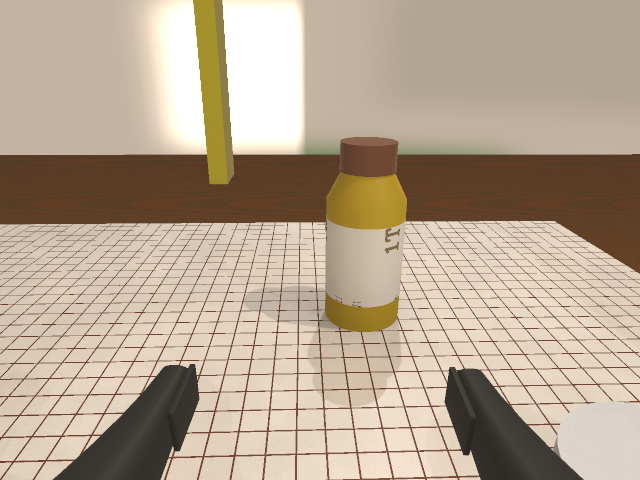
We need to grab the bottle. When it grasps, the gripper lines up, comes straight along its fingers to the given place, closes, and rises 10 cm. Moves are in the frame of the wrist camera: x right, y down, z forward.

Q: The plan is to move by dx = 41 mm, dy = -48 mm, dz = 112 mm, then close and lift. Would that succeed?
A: No.

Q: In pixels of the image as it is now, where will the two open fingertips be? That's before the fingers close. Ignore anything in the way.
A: (341, 215) and (463, 216)

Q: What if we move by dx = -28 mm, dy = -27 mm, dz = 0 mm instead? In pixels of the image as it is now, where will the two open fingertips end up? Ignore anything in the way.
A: (84, 271) and (332, 273)

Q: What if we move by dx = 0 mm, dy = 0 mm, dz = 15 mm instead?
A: (213, 363) and (430, 366)

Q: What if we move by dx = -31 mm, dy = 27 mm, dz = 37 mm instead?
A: (134, 427) and (319, 429)

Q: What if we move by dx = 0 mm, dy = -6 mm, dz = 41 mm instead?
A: (231, 324) and (411, 326)
